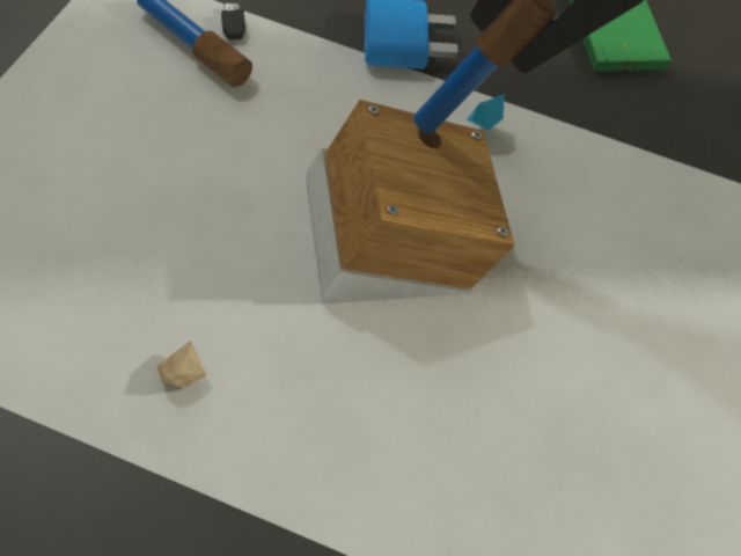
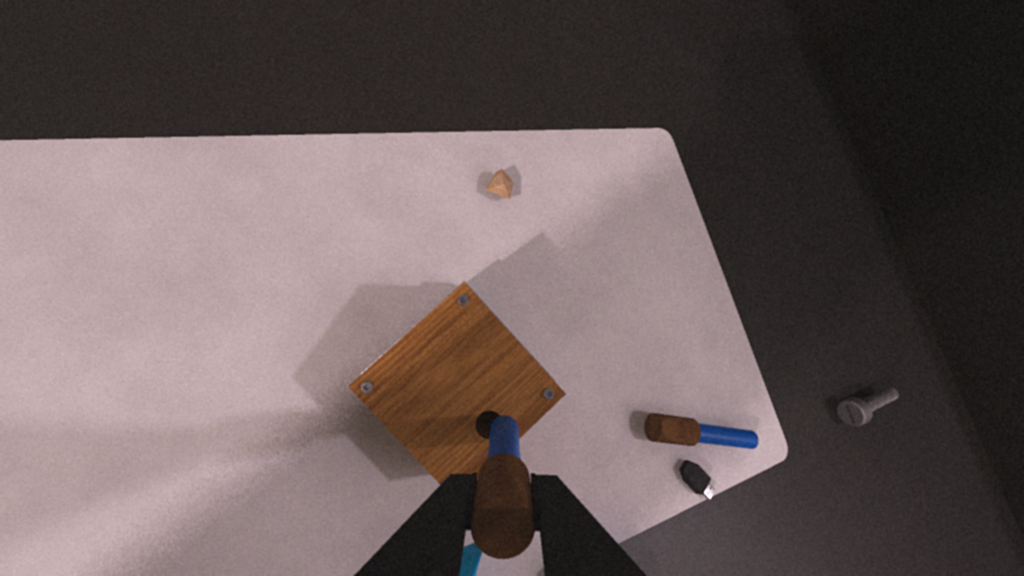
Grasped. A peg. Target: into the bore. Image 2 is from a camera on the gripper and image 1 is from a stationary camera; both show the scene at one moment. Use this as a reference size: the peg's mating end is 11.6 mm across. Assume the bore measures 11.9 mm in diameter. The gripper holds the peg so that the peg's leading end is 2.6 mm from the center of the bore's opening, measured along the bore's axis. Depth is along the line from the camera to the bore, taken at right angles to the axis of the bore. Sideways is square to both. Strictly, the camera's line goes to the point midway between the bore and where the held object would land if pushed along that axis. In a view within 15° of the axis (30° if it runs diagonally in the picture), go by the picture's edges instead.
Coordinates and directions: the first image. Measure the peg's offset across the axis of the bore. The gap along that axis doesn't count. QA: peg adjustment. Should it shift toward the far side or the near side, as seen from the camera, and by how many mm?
Near side, 2 mm
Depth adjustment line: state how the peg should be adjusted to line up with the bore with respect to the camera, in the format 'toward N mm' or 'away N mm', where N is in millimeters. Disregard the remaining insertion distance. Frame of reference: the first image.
toward 2 mm
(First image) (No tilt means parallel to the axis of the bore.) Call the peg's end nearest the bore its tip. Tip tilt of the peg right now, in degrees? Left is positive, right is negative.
+6°
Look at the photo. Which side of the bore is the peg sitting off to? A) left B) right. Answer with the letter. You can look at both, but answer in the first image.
A
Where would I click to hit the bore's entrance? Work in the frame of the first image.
(430, 138)
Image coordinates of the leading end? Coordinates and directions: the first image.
(423, 123)
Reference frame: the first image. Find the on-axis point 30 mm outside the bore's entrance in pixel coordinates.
(465, 91)
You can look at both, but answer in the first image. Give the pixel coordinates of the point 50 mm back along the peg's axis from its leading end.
(496, 47)
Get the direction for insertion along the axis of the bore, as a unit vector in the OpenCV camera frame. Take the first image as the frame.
[-0.44, 0.53, 0.72]
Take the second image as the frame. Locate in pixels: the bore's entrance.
(489, 424)
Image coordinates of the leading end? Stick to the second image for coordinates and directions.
(504, 428)
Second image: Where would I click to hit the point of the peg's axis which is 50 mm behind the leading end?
(503, 481)
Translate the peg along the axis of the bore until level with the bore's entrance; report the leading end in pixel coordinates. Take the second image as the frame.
(504, 427)
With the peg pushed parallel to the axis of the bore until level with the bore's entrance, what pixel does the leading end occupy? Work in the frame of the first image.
(420, 127)
